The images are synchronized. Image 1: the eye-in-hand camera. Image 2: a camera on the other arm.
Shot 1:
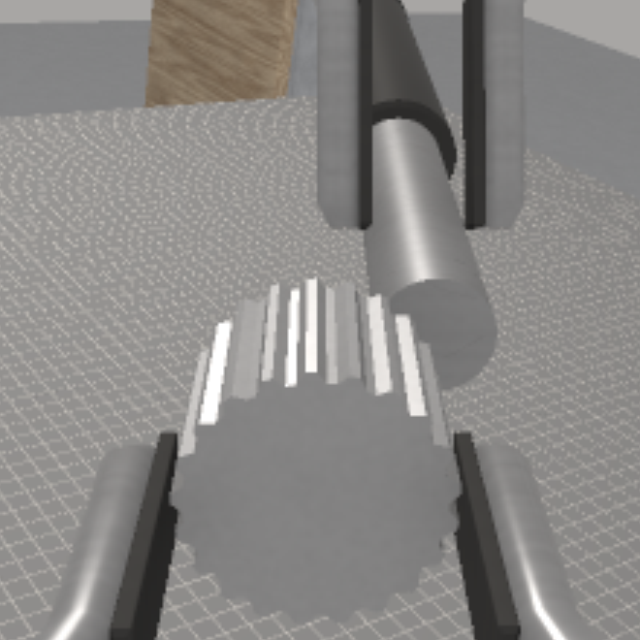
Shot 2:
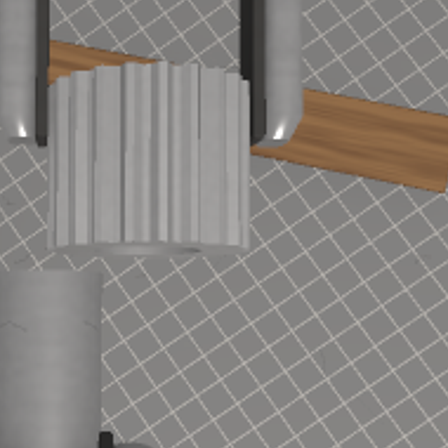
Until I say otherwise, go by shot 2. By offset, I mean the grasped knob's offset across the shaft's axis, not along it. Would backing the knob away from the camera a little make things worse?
Yes
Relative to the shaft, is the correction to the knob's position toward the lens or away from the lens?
Toward the lens
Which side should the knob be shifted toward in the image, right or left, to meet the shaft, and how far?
Left, 8.2 mm
